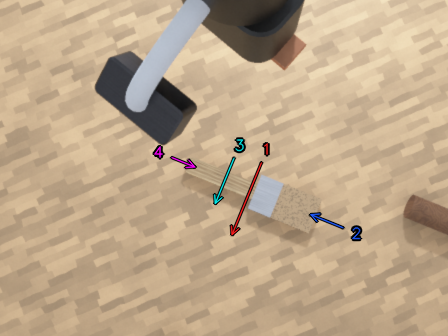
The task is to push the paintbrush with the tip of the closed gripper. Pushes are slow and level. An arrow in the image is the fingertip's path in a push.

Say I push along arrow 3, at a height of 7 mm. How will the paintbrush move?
It slides, and turns counterclockwise by about 35° (seen from above).
